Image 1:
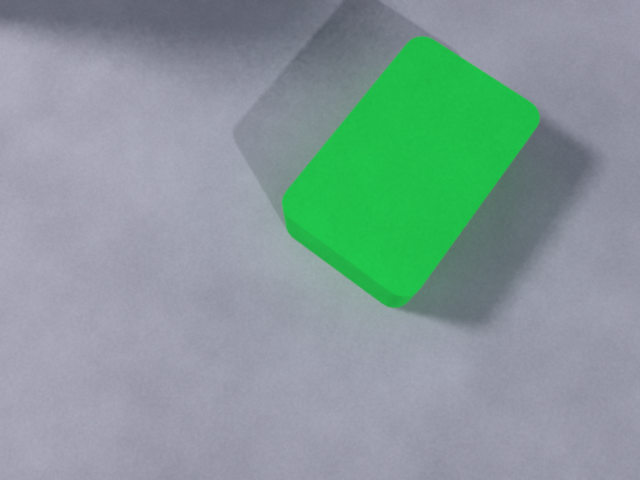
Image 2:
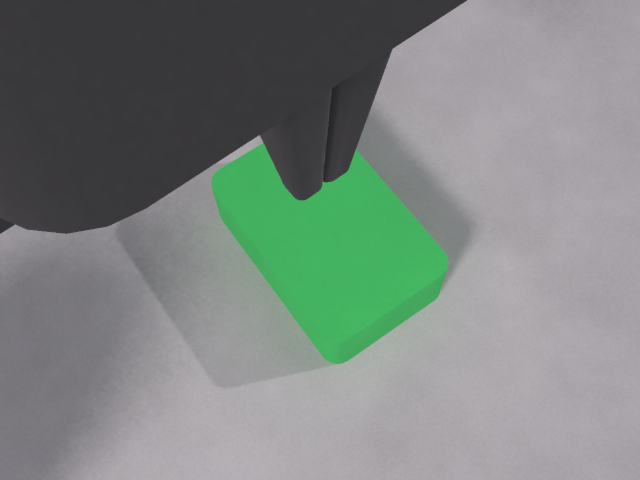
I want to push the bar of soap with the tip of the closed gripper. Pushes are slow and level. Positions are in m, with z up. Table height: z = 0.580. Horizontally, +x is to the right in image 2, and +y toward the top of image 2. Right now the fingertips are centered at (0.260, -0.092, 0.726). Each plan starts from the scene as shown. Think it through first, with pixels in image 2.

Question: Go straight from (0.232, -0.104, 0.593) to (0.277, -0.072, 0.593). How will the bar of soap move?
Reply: Center of mass: (326, 235)
Path: (238, 423) to (376, 328)
Looking along the push, its line passes 0.038 m right of the center of mass.
Pushing on the right turns it counterclockwise.
Answer: It slides, and turns counterclockwise by about 20° (seen from above).

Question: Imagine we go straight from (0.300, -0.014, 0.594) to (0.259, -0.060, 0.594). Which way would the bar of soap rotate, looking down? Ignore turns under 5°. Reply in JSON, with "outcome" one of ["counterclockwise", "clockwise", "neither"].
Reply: Center of mass: (326, 235)
Path: (436, 174) to (324, 291)
Looking along the push, its line passes 0.014 m left of the center of mass.
Pushing on the left turns it clockwise.
Answer: {"outcome": "clockwise"}

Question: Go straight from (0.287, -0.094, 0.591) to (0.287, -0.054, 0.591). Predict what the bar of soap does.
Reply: Center of mass: (326, 235)
Path: (409, 393) to (404, 278)
Looking along the push, its line passes 0.027 m right of the center of mass.
Pushing on the right turns it counterclockwise.
Answer: It slides, and turns counterclockwise by about 10° (seen from above).

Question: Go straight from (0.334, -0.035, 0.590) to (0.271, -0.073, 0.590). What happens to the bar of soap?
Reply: Center of mass: (326, 235)
Path: (534, 229) to (358, 332)
Looking along the push, its line passes 0.036 m left of the center of mass.
Pushing on the left turns it clockwise.
Answer: It slides, and turns clockwise by about 40° (seen from above).

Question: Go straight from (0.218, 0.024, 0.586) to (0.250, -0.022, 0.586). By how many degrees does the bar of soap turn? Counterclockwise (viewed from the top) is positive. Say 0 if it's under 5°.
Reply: Center of mass: (326, 235)
Path: (218, 103) to (298, 203)
The line of the push goes through the center of mass.
That leaves almost no lever to turn it.
Answer: 0

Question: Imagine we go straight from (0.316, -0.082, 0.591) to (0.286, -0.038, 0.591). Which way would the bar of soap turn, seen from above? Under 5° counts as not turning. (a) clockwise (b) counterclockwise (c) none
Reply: Center of mass: (326, 235)
Path: (497, 356) to (398, 238)
Looking along the push, its line passes 0.020 m right of the center of mass.
Pushing on the right turns it counterclockwise.
Answer: b
